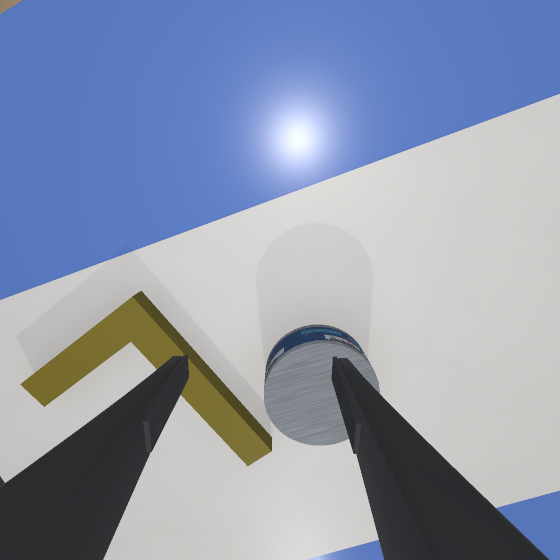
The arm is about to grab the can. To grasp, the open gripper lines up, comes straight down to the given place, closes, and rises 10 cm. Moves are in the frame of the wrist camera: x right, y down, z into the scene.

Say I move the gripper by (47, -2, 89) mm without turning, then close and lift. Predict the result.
The fingers miss it, and close on air.

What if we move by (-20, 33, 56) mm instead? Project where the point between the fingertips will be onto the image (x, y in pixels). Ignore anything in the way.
(232, 396)

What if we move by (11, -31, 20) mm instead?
(284, 292)

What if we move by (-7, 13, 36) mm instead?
(251, 372)

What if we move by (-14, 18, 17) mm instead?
(233, 395)

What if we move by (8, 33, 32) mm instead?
(279, 412)

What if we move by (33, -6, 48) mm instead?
(322, 333)

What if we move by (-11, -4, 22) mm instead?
(240, 346)

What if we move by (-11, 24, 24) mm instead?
(241, 401)
